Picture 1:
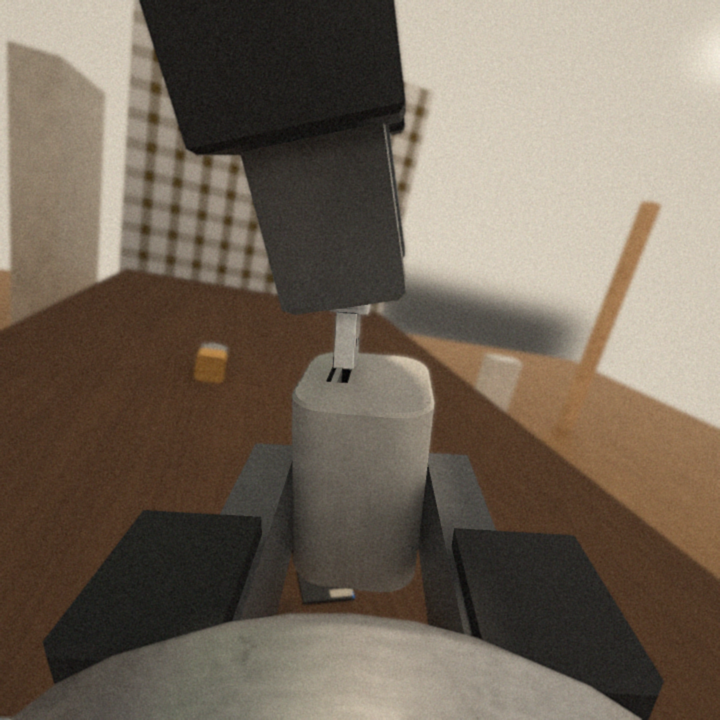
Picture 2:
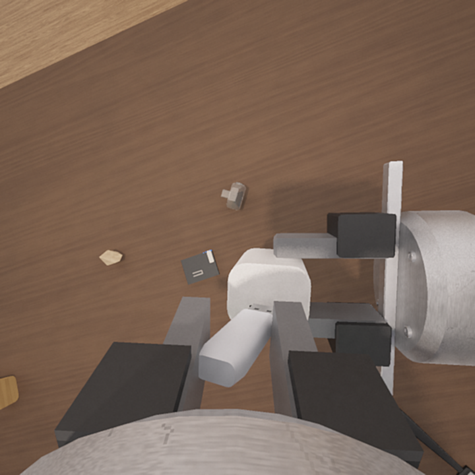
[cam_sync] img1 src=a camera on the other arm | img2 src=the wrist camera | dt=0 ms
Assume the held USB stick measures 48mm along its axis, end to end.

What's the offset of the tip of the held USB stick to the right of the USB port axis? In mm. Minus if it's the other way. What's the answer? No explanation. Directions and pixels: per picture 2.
1.4
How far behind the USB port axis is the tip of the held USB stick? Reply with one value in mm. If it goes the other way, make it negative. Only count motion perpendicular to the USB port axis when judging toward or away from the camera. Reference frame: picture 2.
-1.5
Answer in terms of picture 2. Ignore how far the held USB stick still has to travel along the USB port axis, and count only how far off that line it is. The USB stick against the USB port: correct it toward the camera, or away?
away
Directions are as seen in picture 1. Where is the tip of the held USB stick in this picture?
(345, 366)
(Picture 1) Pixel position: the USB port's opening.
(340, 372)
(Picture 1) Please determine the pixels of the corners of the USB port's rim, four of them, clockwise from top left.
(333, 363), (353, 364), (347, 383), (325, 381)
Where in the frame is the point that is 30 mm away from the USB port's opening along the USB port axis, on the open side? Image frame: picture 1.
(344, 238)
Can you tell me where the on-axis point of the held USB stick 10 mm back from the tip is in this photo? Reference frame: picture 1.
(348, 322)
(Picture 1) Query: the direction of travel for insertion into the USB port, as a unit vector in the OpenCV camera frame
[-0.05, 0.94, 0.33]
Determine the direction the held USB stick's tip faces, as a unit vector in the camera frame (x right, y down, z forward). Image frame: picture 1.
[-0.07, 0.99, 0.09]
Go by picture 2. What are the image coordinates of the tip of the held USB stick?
(266, 310)
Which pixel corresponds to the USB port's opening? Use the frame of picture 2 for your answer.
(263, 311)
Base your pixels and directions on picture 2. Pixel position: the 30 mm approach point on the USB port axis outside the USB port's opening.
(257, 345)
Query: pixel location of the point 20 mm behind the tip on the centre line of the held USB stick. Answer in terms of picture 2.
(250, 329)
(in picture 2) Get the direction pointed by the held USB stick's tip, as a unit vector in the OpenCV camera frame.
[0.39, -0.10, 0.92]
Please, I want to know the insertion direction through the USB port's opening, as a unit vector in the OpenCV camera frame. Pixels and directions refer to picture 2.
[0.15, -0.11, 0.98]
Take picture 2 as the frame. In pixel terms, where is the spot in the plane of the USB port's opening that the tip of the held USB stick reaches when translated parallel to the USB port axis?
(266, 308)
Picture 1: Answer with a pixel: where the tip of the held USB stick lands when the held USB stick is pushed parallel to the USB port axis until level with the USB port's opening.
(345, 375)
